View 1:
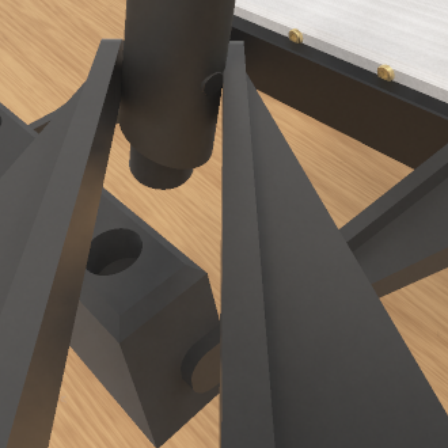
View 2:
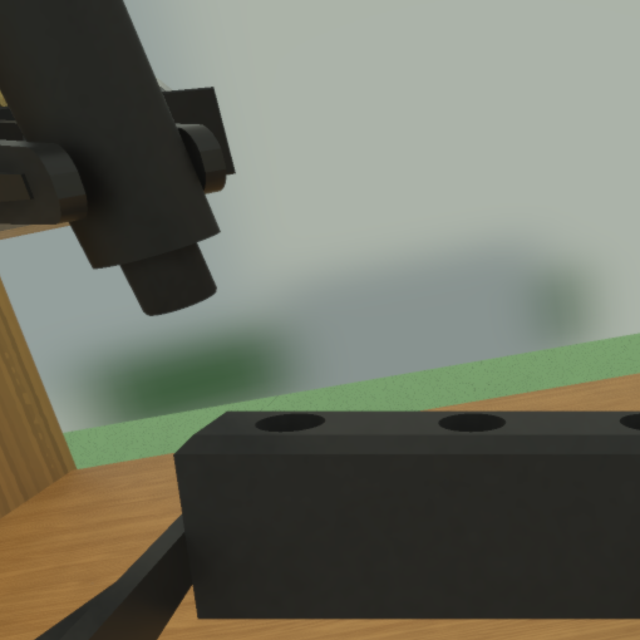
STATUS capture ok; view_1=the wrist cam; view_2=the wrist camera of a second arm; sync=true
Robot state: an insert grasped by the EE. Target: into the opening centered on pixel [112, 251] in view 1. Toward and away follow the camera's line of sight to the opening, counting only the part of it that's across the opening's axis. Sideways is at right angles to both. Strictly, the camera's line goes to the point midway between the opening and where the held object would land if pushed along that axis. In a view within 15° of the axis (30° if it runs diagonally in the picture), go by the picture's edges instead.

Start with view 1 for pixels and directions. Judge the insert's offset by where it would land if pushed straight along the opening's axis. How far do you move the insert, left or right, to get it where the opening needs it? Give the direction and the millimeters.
12.4 mm left
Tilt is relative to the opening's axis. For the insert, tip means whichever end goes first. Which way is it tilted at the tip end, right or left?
left
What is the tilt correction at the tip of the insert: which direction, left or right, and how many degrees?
Right, 15°
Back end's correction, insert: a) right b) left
b
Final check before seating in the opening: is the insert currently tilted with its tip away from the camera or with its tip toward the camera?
It is tilted with its tip 8° away from the camera.
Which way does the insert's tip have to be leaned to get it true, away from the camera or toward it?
Toward
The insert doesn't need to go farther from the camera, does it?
Yes, it does.
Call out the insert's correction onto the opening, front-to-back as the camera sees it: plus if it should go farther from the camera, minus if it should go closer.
+7.6 mm
